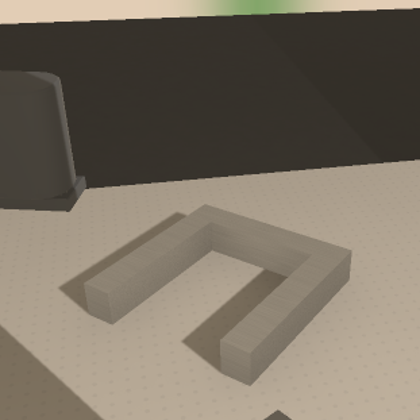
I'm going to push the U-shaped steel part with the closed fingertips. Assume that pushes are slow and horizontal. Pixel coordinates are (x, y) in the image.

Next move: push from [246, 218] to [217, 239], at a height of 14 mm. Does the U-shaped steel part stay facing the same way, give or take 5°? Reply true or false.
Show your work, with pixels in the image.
In the image, it goes mostly left.
The center of mass is at [235, 272].
The push's line passes above the center of mass.
Pushing left, above the center of mass, turns it counterclockwise.
Answer: false
